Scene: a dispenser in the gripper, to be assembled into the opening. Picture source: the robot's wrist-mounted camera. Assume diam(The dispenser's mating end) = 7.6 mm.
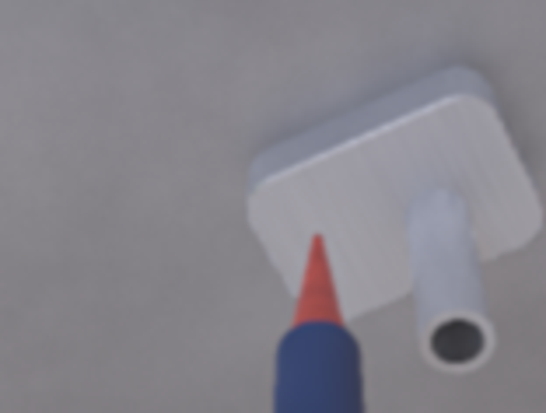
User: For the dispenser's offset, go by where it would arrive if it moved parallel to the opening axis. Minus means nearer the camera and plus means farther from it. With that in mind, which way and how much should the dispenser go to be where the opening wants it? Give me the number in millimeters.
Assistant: +23 mm
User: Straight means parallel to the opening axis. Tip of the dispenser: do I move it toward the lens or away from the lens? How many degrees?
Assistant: Toward the lens, 5°
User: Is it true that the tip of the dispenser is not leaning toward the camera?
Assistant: Yes
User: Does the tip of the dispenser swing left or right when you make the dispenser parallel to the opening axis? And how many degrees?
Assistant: 0°
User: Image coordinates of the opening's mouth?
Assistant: (457, 341)
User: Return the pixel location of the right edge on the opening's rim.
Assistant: (485, 339)
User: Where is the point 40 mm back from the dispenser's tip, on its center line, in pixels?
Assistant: (318, 399)
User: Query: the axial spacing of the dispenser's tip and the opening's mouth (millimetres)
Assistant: 6 mm
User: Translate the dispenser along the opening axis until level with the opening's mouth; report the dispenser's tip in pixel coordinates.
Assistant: (317, 215)
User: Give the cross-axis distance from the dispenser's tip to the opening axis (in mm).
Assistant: 30 mm
